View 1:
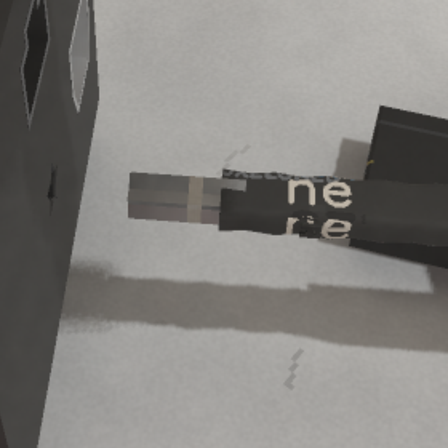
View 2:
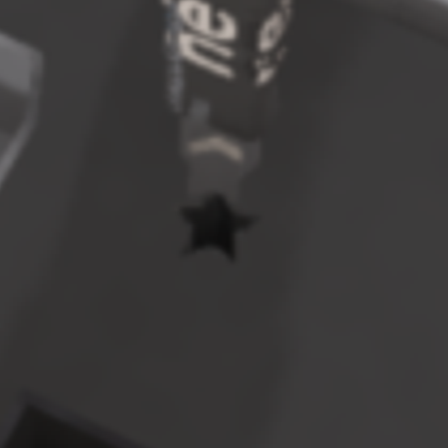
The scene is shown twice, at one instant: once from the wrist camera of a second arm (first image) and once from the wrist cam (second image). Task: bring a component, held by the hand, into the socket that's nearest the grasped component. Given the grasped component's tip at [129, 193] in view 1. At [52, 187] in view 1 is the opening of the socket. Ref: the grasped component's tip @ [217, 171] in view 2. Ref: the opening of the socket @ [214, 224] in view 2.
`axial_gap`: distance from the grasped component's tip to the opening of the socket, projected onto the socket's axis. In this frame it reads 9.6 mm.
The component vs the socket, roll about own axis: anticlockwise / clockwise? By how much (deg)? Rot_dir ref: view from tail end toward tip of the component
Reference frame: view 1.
0°
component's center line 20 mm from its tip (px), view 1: [290, 204]
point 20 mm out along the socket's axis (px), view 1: [212, 199]
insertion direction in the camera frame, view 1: [-1.00, -0.07, 0.03]
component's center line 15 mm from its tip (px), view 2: [222, 75]
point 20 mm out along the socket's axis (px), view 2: [221, 106]
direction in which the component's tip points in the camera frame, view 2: [-0.03, 0.45, 0.89]
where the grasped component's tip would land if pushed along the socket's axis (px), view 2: [214, 224]
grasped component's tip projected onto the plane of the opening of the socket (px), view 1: [52, 187]
